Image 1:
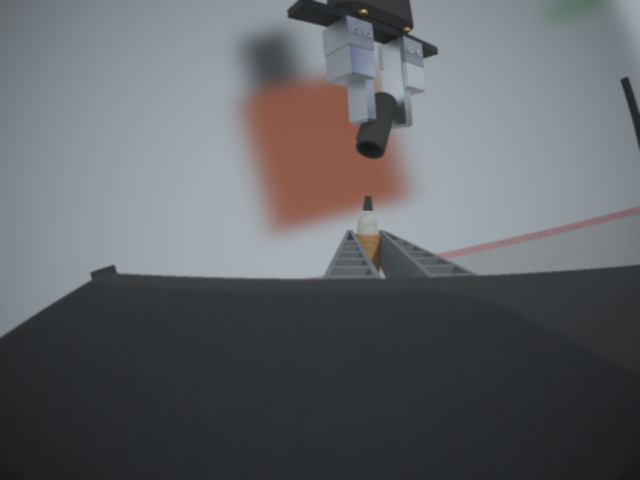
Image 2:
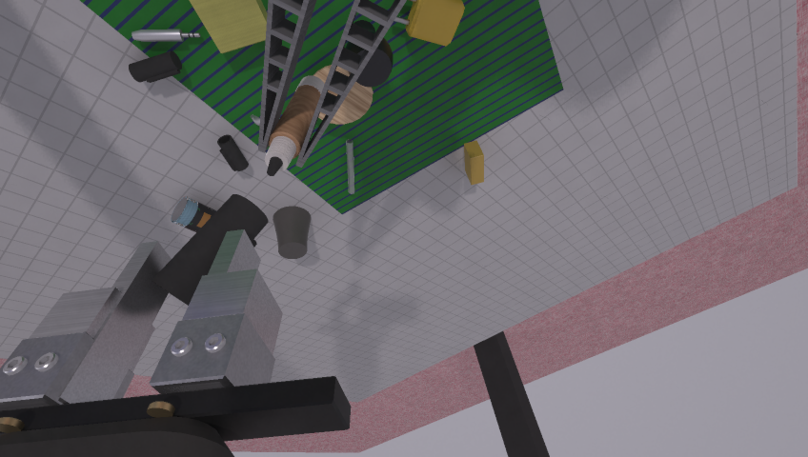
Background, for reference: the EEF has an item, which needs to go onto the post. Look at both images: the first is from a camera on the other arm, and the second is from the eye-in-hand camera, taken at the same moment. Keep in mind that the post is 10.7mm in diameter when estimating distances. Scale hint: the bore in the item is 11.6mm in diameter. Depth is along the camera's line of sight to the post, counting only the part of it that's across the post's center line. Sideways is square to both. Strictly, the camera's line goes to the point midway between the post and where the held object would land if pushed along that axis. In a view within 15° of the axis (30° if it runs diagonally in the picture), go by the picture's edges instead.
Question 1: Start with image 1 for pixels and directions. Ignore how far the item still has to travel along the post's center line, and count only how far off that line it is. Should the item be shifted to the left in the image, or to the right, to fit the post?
It should be shifted to the left.
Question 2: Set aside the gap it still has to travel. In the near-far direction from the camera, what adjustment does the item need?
Move it farther from the camera.
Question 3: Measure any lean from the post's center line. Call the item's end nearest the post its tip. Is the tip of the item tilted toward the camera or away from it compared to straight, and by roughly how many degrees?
Toward the camera, 27.3°
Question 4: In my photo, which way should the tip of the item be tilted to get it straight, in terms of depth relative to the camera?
Away from the camera
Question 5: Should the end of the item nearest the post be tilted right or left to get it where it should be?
right
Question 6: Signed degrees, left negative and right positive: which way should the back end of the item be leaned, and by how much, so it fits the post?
-13.2°
